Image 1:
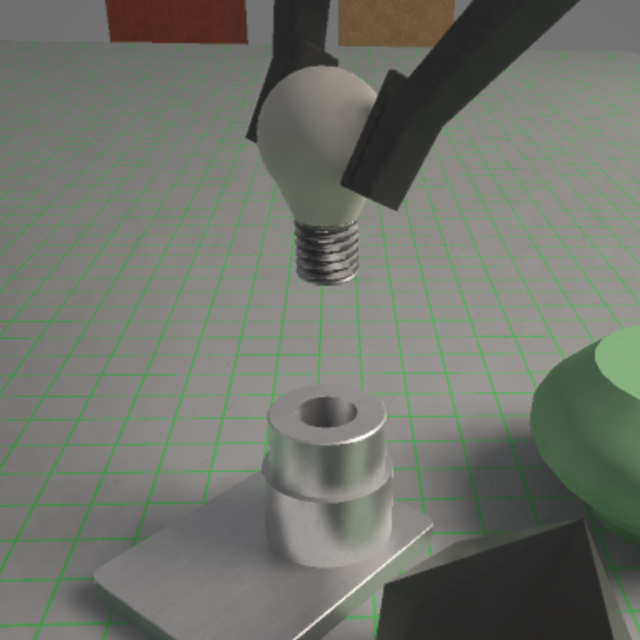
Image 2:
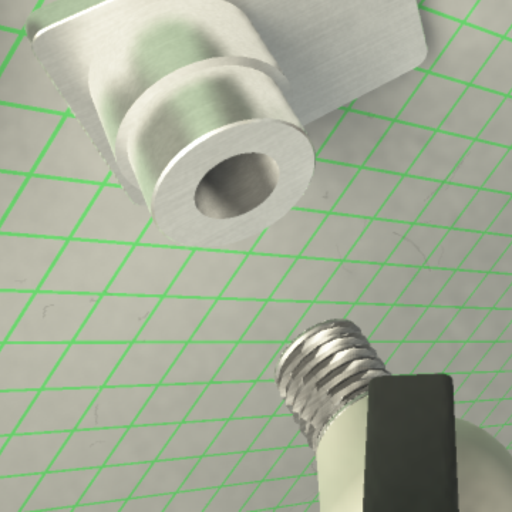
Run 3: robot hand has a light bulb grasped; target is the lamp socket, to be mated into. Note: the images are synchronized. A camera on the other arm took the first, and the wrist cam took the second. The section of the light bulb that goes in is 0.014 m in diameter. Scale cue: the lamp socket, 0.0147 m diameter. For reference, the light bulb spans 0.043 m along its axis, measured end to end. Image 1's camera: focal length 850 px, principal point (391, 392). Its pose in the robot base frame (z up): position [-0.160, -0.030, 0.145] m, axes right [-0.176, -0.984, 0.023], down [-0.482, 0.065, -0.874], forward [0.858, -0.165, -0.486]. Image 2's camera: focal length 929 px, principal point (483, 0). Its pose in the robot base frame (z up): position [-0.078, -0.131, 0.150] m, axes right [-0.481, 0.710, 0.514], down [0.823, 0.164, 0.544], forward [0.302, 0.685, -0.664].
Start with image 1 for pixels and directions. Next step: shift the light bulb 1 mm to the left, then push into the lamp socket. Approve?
No. Swing the light bulb's back end 6 degrees away from the viewer, pivoting on its leading end. Then make that move, and guide it straight in.
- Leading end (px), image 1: (327, 272)
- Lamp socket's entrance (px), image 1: (327, 411)
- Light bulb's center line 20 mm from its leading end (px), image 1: (325, 185)
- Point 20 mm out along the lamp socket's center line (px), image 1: (325, 336)
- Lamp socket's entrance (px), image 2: (237, 186)
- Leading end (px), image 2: (316, 354)
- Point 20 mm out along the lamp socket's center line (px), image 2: (281, 273)
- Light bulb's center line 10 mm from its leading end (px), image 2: (349, 407)
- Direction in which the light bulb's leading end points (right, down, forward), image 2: [-0.58, -0.46, 0.67]
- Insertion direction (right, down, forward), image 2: [-0.51, -0.54, 0.66]
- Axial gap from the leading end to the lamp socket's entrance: 35 mm
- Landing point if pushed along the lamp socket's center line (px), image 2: (233, 187)
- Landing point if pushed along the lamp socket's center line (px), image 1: (329, 411)
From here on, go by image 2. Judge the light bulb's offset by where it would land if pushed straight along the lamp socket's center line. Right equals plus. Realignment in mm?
1 mm
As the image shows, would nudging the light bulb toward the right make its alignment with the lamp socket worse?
No
